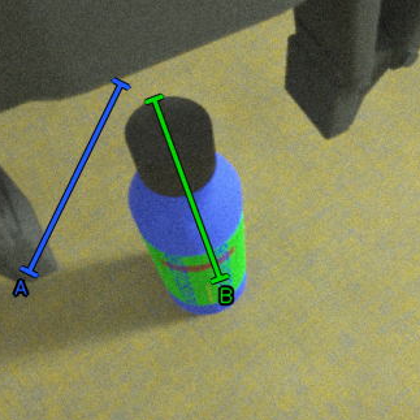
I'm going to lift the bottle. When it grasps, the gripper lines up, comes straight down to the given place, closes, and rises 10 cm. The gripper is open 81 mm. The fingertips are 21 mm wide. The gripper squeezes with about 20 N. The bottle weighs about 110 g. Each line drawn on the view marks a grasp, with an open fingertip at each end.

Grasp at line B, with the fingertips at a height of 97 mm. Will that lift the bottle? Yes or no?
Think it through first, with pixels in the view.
Open fingertips: (154, 99) and (219, 278)
Way in: clear.
The fingers overlap it by 21 mm from their tips.
Width at the pads: 29 mm
Once gripped, the pads press on it about 15° from head-on.
Weight: about 110 g
Center of mass: (194, 231), 1 mm horizontally from the middle of where it's gripped
The pads can hold that.
Answer: Yes
